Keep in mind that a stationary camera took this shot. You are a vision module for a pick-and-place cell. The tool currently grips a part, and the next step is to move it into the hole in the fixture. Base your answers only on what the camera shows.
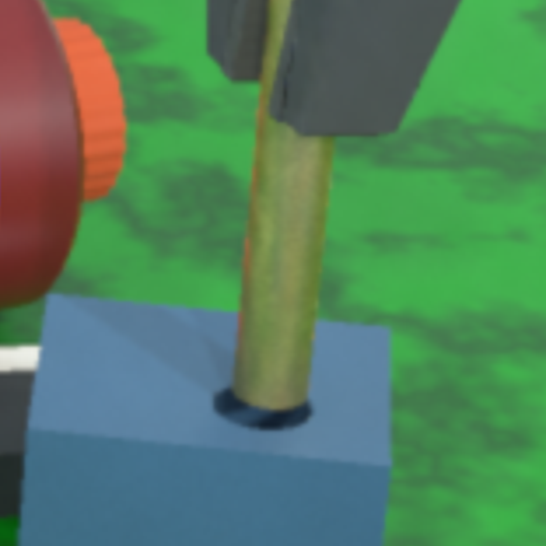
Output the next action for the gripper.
It's lined up and straight, so guide it straight in.
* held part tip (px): [269, 390]
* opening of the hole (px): [262, 405]
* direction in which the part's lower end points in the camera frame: [-0.01, 0.92, 0.39]
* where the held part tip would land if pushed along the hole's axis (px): [268, 403]
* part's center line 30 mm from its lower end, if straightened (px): [293, 148]
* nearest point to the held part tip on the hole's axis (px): [263, 392]
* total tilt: 0.2 degrees
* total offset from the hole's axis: 0.9 mm
